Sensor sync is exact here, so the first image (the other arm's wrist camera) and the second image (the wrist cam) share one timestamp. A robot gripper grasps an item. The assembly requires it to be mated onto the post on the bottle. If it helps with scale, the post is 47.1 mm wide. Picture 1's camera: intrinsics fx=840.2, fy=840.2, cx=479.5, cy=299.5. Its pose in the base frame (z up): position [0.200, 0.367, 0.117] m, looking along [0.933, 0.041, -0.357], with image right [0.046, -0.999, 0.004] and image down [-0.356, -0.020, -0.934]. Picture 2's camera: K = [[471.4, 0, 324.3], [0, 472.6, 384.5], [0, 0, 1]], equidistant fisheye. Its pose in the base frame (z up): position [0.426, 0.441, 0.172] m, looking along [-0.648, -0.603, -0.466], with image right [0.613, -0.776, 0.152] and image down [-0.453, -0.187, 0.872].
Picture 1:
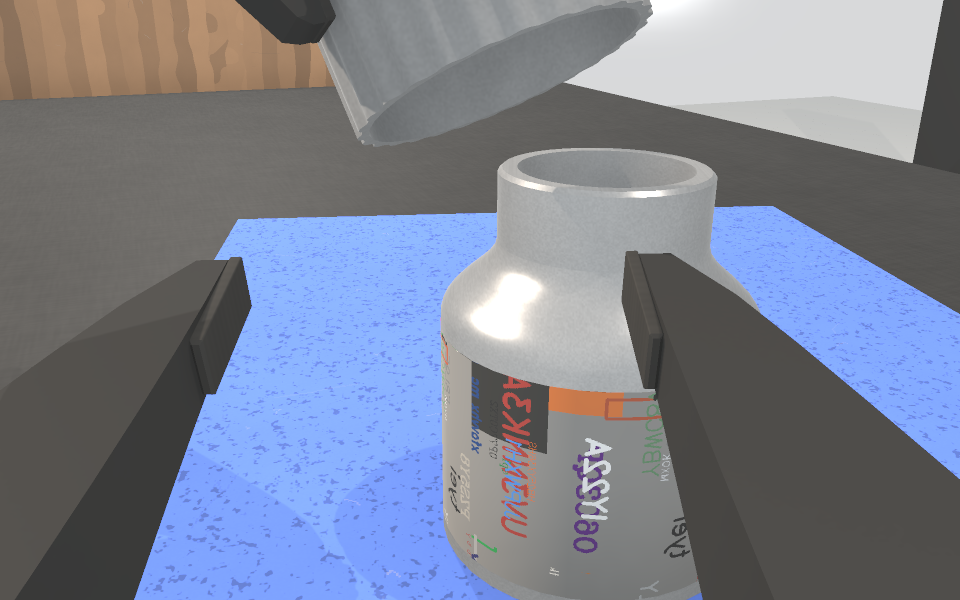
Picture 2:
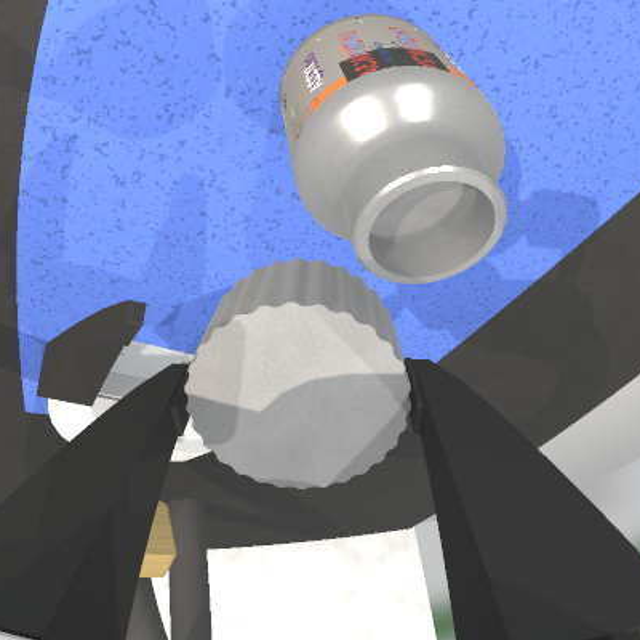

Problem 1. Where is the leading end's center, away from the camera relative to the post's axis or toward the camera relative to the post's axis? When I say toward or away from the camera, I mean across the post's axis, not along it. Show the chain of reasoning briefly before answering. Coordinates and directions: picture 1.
Picture 1: leading end at (504,81), post at (606,167)
Picture 2: leading end at (302,348), post at (433,233)
Let g be the gap along the axis, d the offset away from picture 1's camera, and s the offset to the right in picture 1
s ≈ -19.6 mm
In picture 1 it looks 13.5 mm out along the axis: 0.98 g + 0.2 d + 0.01 s = 13.5
In picture 2 it looks -44.8 mm across the axis (right is positive): 0.92 d + 0.38 s = -44.8
Solving: g = 22.3 mm, d = -40.6 mm
Answer: toward
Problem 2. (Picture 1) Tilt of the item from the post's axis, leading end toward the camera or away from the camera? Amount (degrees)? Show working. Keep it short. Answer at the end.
If it were straight, the item would be seen about 84° from end-on
It's seen about 102° from end-on
Its rear end leans 102 - 84 = 18° away from the camera, so its leading end points toward the camera
Answer: toward, 18°
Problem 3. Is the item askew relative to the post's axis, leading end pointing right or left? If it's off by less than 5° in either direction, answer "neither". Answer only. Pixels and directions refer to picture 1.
right
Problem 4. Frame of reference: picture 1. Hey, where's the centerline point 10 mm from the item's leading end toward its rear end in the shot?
(480,24)
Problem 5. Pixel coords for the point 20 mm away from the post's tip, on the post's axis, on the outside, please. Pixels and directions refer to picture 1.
(611,72)
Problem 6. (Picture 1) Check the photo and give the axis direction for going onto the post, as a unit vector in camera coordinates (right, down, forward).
[0.00, 0.93, 0.36]
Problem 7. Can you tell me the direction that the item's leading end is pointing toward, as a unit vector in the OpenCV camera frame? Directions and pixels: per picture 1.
[0.39, 0.92, 0.02]
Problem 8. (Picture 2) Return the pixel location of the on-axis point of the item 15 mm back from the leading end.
(299,377)
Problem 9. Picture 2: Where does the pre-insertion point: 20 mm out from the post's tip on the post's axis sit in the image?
(455,285)
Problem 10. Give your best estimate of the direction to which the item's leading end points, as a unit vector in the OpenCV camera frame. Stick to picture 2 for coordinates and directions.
[0.00, -0.55, 0.84]
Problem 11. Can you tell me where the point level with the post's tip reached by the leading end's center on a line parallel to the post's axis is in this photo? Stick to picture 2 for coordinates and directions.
(292,286)
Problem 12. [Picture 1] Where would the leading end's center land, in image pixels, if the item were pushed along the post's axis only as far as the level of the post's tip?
(502,212)
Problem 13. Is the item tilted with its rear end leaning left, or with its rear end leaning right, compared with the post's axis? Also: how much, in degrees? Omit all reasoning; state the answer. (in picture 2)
left, 1°
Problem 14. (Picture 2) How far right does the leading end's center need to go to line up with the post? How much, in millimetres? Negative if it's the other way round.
44.4
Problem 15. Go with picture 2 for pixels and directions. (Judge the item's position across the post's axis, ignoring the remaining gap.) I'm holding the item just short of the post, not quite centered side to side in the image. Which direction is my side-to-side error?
Leftward.
